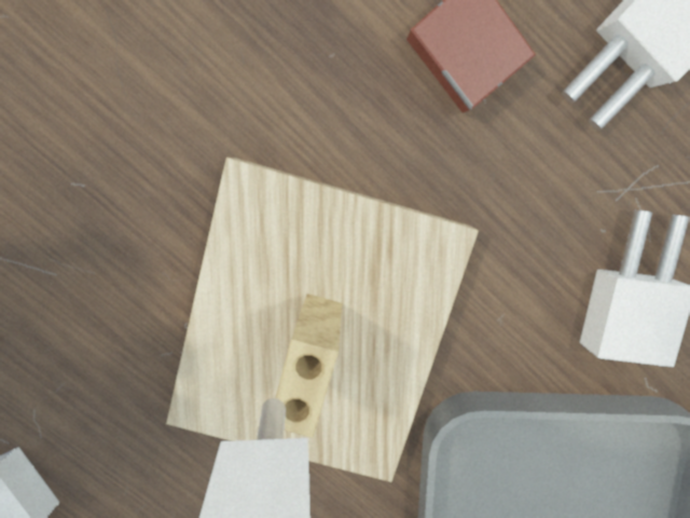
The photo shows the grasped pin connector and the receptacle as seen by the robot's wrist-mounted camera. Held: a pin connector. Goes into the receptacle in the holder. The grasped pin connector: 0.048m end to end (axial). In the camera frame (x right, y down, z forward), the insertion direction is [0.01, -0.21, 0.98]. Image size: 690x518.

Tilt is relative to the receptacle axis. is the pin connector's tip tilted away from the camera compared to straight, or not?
yes

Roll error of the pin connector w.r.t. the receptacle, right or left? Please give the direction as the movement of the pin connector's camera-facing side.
left

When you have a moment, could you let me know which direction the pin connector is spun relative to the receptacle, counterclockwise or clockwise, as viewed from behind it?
Counterclockwise

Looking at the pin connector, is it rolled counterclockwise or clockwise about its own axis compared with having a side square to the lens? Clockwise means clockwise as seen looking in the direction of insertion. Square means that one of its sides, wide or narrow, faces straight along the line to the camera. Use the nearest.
counterclockwise
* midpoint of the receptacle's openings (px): [302, 390]
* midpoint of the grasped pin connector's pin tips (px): [274, 436]
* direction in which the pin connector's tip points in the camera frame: [-0.10, -0.21, 0.97]

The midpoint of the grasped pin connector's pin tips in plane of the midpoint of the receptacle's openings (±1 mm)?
no
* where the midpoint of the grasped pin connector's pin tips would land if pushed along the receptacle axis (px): [287, 387]
